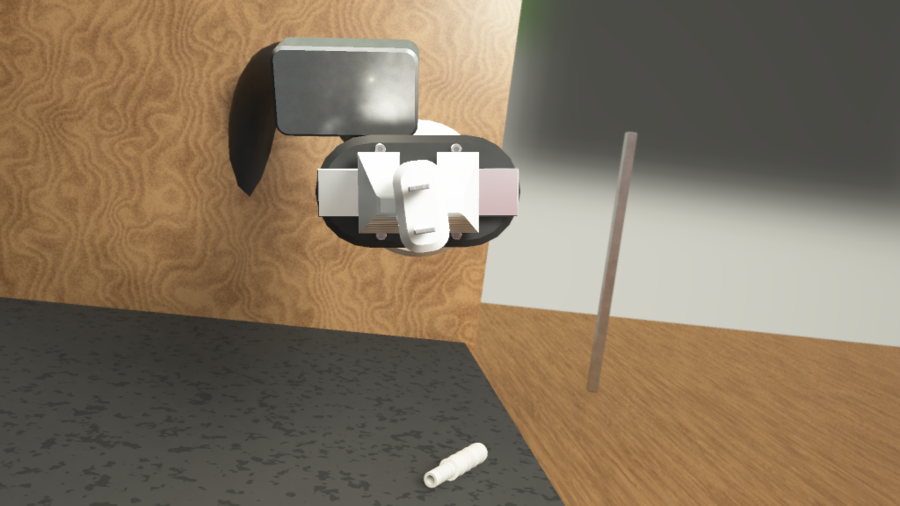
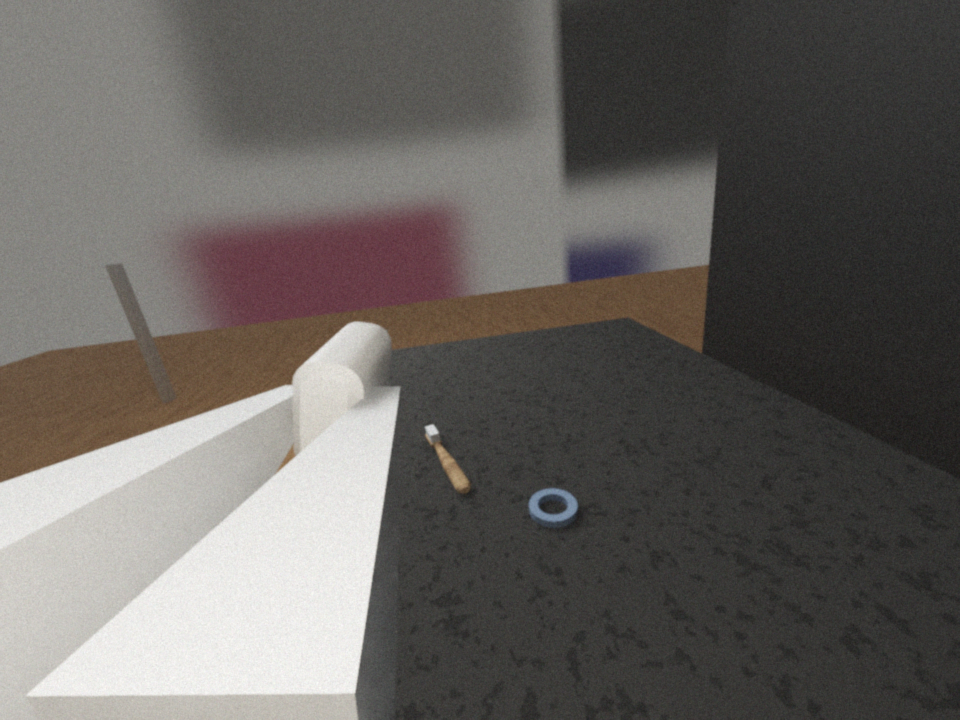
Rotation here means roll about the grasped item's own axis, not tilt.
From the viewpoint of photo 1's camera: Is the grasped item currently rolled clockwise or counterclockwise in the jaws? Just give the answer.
Counterclockwise
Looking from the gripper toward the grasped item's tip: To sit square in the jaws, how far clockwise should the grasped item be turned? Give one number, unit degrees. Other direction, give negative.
-7
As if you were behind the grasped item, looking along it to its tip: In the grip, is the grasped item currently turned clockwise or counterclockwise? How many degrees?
Clockwise, 7 deg
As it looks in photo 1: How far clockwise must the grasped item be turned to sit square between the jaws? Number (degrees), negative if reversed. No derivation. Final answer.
7
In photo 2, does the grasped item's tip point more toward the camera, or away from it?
Away
